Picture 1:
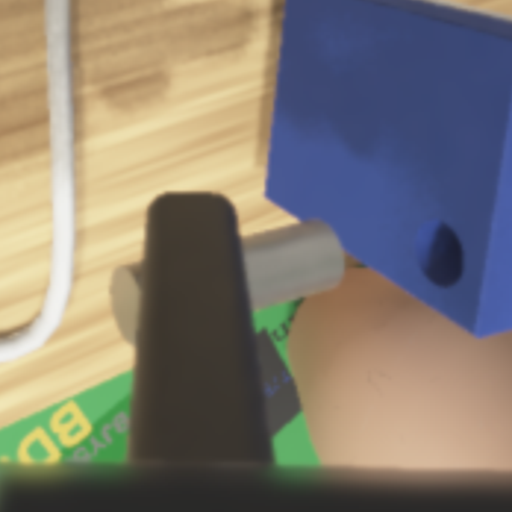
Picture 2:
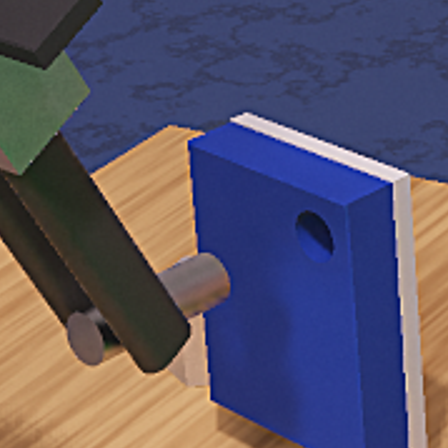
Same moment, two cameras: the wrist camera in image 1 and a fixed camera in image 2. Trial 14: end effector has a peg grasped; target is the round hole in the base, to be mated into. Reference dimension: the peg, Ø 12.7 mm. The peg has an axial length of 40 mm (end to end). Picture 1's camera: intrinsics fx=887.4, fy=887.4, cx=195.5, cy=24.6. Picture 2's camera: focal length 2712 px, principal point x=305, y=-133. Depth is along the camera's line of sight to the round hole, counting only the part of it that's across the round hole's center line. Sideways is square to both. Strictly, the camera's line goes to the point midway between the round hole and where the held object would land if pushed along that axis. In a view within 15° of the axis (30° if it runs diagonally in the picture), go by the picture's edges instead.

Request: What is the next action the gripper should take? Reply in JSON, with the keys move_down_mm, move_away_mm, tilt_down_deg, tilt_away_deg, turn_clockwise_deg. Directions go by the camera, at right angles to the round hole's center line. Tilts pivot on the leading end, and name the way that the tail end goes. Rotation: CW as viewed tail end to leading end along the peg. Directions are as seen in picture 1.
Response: {"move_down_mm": 3.8, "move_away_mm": 1.6, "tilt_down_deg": -4, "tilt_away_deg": 0, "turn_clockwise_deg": 0}
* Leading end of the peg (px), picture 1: x=321, y=253
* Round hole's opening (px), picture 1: x=438, y=253
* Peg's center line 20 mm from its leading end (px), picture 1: x=229, y=278
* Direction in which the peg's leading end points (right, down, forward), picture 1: [0.86, -0.08, 0.51]
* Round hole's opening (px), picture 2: x=314, y=236
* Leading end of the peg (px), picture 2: x=210, y=278
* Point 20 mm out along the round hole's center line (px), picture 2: x=252, y=266
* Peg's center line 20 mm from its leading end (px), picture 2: x=148, y=308
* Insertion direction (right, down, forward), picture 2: [0.73, -0.26, 0.63]
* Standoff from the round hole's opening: 29.6 mm
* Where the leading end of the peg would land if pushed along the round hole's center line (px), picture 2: x=303, y=234
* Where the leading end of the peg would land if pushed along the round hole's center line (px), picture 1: x=439, y=233
